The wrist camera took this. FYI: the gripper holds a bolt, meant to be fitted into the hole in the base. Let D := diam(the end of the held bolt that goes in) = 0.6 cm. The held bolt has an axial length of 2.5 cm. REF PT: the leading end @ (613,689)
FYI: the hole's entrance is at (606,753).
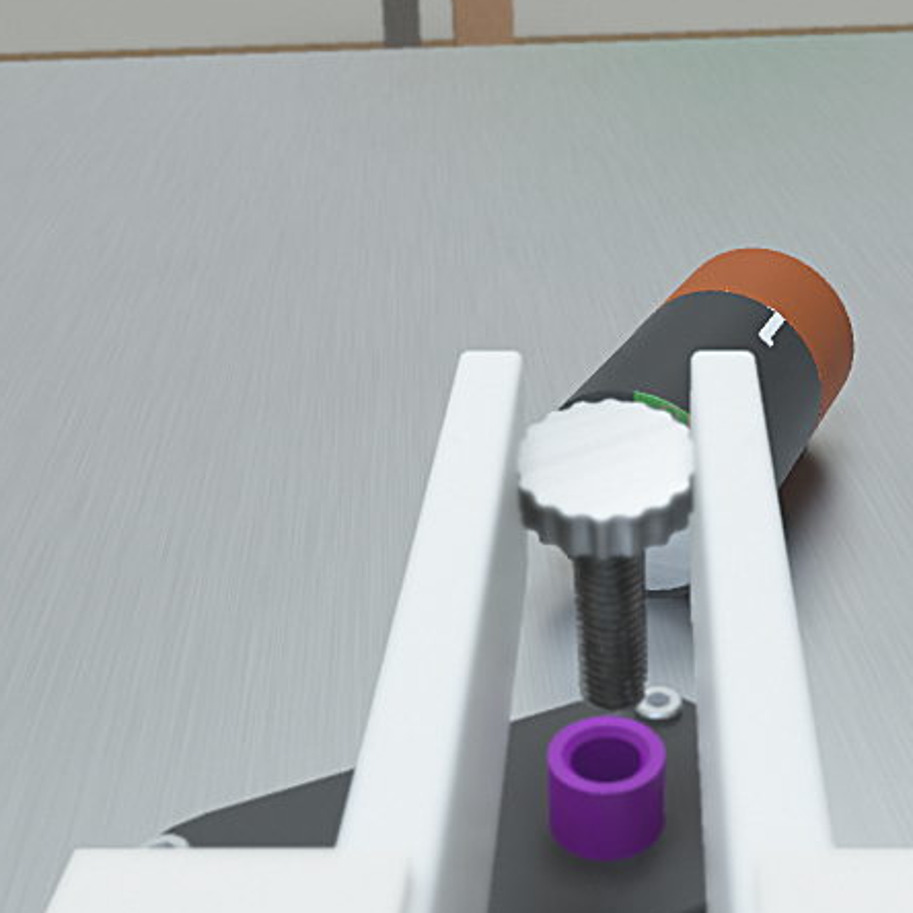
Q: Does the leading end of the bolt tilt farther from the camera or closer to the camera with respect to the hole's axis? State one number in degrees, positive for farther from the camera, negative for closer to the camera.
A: 11
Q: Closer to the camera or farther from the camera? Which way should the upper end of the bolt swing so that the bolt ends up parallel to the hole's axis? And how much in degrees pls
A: farther, 11 degrees
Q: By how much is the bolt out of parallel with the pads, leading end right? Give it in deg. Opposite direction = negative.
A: 1
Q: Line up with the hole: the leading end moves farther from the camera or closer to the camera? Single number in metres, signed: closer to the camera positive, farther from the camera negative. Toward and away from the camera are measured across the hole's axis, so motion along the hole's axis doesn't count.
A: -0.003
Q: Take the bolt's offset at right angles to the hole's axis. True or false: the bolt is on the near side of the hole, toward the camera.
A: True
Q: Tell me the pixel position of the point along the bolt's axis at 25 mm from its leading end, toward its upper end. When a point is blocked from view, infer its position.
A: (605,457)
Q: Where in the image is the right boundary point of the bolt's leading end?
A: (647,688)
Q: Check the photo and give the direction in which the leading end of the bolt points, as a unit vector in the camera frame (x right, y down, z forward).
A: [0.02, 0.87, 0.50]
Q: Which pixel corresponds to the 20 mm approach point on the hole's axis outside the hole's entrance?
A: (604,557)
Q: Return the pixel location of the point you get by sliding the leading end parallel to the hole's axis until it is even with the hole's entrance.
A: (614,777)
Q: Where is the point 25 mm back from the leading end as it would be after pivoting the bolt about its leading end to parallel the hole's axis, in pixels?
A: (612,424)
